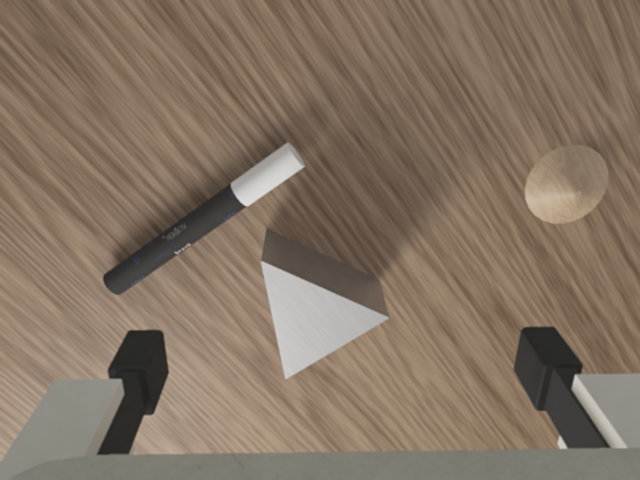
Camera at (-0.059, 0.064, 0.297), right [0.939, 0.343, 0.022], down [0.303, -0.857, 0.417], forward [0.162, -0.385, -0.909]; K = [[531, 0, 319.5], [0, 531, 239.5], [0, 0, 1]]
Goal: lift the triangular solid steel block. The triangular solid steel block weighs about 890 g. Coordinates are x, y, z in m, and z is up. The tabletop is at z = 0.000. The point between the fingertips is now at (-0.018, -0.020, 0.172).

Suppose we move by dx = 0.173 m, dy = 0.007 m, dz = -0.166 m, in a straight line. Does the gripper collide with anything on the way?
No

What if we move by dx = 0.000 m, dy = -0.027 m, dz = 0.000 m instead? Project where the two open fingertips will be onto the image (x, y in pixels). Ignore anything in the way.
(146, 419) and (474, 415)

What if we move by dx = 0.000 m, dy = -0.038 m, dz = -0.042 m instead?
(170, 362) and (430, 359)

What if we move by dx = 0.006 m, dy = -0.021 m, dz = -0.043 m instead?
(196, 330) and (463, 328)

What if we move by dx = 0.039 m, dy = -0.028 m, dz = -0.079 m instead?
(278, 317) and (499, 315)
